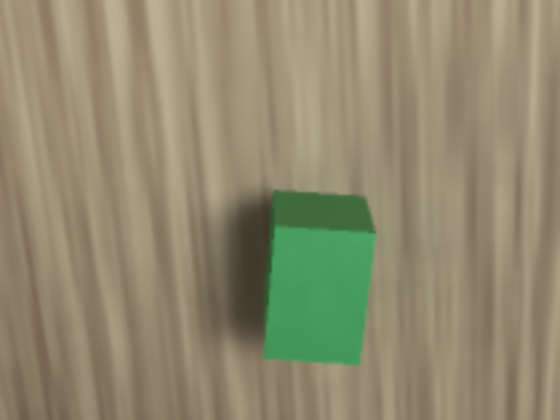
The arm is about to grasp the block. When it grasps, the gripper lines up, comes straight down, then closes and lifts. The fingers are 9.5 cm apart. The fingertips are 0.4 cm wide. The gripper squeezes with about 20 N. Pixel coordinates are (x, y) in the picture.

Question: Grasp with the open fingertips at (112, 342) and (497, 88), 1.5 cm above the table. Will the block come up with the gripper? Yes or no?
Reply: No
